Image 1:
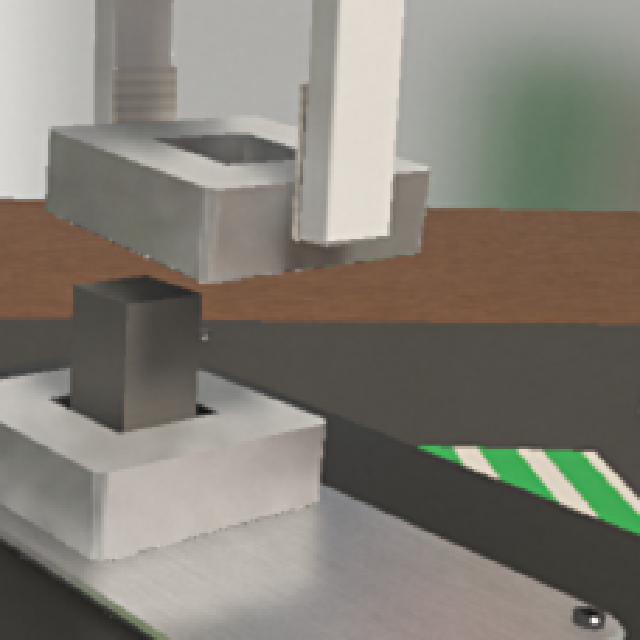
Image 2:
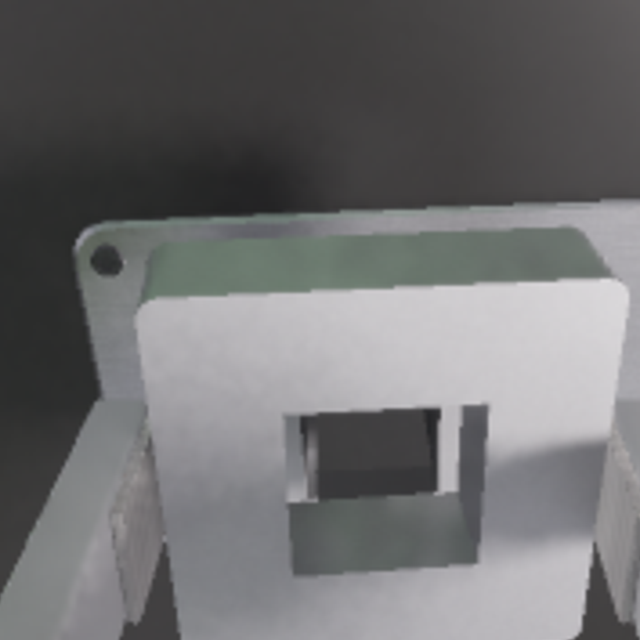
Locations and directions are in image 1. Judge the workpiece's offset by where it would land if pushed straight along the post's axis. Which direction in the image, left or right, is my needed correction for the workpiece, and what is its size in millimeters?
Left, 14.9 mm
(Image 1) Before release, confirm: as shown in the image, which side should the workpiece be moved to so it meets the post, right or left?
Left
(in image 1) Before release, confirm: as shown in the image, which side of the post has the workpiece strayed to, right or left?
Right
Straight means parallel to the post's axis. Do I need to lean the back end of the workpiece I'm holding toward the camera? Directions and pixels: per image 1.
No.
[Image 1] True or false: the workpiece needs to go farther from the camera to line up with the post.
False
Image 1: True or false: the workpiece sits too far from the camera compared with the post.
True
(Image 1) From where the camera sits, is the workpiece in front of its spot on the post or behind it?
behind
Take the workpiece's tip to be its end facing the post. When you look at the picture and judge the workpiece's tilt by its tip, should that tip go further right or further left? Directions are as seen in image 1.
The tip should go further right.
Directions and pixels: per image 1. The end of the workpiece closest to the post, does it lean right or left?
It leans left.
